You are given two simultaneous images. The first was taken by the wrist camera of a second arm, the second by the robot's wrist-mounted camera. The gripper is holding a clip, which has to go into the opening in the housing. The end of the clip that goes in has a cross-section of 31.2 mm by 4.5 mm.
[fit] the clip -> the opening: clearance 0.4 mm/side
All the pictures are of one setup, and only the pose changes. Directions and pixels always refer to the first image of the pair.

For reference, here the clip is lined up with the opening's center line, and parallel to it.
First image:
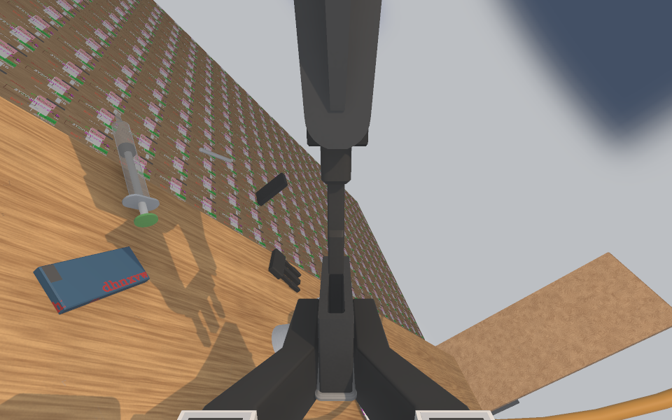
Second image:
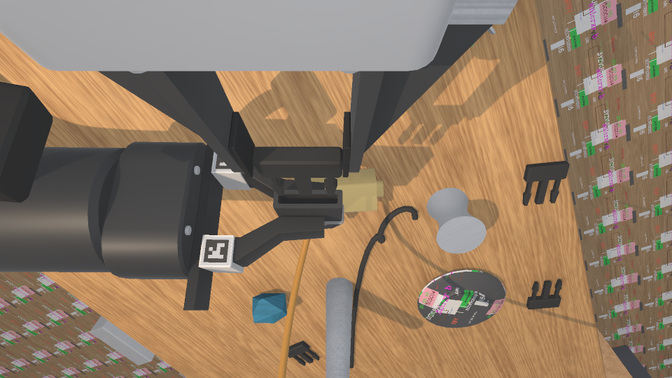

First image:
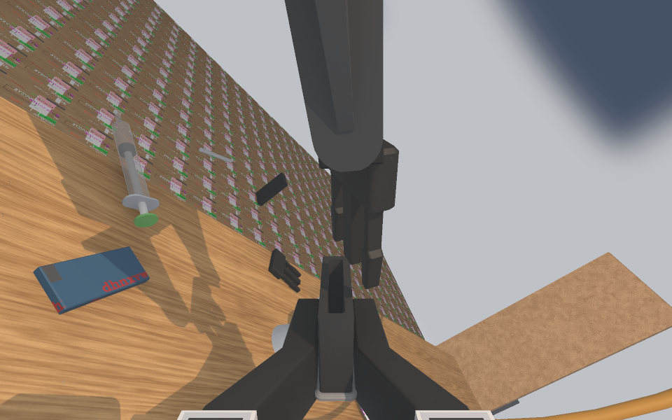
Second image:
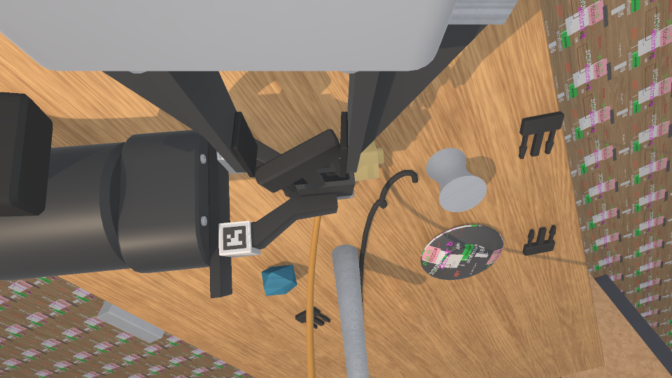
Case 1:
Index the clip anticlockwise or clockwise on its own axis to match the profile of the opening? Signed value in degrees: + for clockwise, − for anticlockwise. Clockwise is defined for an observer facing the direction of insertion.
20.5

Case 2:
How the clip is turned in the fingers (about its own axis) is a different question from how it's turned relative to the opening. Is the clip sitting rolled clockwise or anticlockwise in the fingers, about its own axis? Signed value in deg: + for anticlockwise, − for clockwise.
26.3

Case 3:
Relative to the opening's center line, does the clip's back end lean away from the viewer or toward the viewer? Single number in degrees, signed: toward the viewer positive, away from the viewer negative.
10.4

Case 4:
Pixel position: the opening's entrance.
[335, 282]

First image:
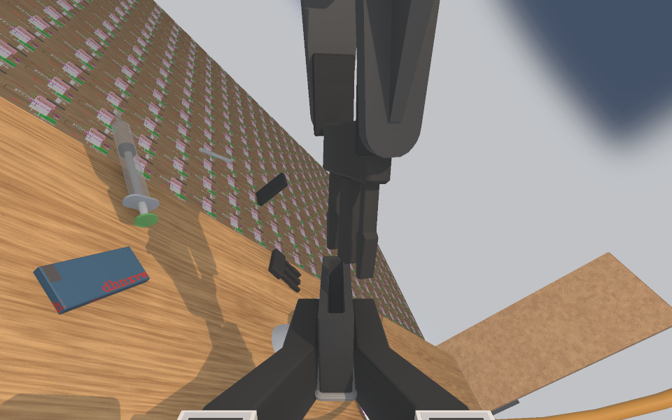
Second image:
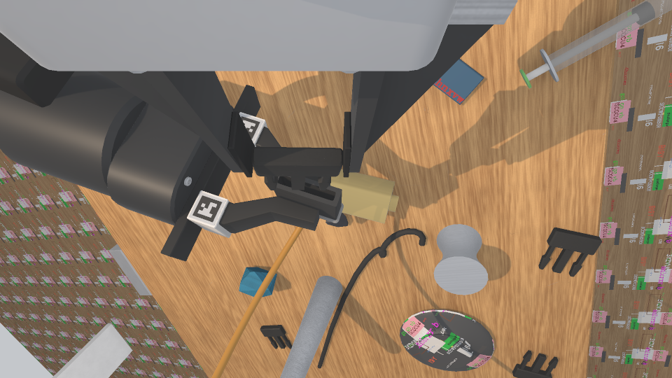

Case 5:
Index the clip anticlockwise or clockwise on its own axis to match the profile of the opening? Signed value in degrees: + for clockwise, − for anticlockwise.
20.8

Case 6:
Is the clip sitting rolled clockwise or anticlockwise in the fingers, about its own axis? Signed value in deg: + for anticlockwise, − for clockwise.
1.7

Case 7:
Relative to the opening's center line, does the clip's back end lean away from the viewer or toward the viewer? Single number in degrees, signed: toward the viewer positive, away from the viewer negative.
-7.4

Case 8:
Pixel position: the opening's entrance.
[335, 282]
